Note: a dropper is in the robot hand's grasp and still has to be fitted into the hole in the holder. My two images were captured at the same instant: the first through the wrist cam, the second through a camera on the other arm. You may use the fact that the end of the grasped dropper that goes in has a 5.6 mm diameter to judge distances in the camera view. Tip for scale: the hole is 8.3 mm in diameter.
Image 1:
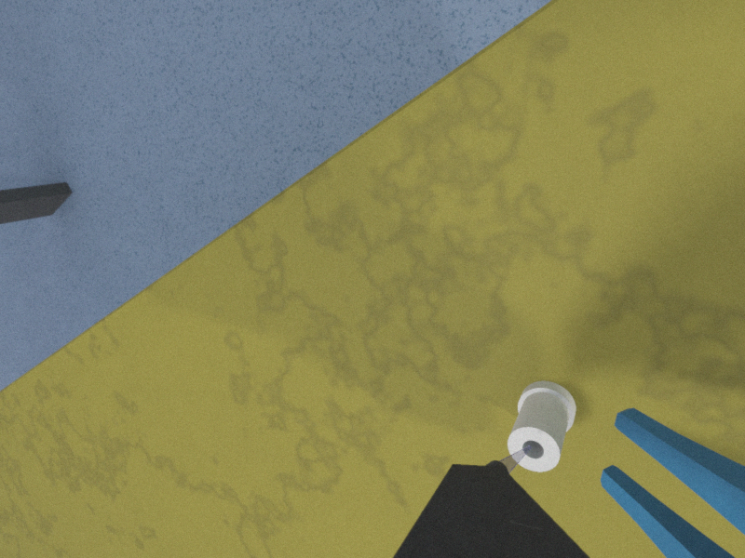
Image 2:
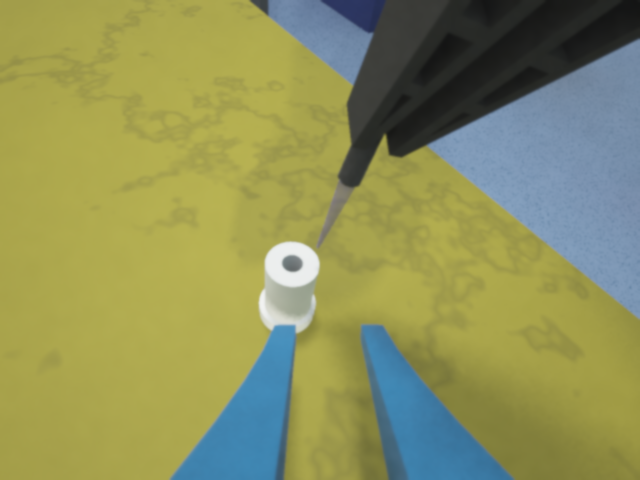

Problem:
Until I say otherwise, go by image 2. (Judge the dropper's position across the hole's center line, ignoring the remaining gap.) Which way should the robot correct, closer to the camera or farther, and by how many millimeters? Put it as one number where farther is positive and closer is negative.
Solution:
-1.3 mm

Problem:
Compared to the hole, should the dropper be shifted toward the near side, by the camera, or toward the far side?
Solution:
Toward the near side, 1.3 mm.

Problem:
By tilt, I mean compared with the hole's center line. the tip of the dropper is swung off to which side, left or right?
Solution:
left

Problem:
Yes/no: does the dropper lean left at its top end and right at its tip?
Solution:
no

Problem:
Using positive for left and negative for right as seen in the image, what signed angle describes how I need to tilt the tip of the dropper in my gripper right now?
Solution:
-12°

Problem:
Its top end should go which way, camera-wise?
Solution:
Toward the camera.

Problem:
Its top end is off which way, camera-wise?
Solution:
Away from the camera.

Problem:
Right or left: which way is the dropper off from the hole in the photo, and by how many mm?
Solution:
Right, 8.2 mm
